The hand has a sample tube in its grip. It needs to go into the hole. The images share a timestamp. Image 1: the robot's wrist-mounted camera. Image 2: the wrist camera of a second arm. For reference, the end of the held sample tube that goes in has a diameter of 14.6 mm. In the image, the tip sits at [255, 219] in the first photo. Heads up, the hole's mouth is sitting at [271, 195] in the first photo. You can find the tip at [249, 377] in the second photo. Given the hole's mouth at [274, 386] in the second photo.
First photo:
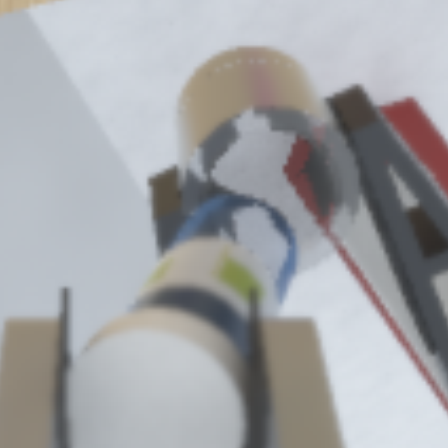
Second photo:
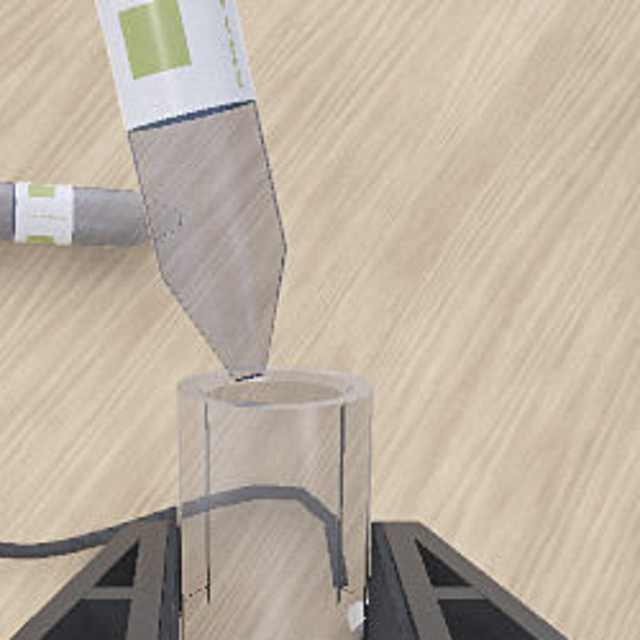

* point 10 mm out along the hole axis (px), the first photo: [278, 219]
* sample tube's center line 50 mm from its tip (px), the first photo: [172, 376]
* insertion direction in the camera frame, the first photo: [0.00, -0.44, 0.90]
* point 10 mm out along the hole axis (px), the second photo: [275, 298]
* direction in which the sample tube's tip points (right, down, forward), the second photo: [0.23, 0.94, 0.26]
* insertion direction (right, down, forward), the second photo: [0.01, 0.94, 0.35]
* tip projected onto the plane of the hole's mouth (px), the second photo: [249, 389]
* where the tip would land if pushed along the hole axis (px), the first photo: [254, 215]

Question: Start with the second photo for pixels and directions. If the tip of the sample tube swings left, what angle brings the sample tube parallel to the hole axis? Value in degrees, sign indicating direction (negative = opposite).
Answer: 12.8

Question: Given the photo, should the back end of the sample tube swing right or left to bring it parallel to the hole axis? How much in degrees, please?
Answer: right, 12.8°

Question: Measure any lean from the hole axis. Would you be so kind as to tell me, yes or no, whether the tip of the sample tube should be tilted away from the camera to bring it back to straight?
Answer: Yes

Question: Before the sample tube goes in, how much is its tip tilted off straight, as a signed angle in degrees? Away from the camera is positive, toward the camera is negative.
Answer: -5.0°

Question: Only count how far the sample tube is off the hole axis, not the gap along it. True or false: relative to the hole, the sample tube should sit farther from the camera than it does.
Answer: True

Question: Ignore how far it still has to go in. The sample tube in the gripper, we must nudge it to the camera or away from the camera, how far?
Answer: Away from the camera, 2 mm.

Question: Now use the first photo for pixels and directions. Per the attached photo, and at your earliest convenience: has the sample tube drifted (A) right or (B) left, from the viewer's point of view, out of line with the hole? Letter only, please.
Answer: B

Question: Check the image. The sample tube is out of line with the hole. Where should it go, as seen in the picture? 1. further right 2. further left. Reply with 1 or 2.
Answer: 1
